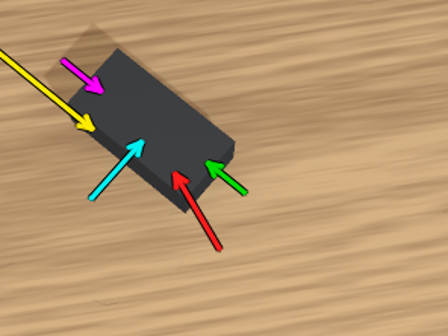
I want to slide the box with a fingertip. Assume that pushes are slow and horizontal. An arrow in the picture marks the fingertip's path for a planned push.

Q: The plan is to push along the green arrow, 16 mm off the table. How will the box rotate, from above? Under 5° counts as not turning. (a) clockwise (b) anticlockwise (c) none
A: c
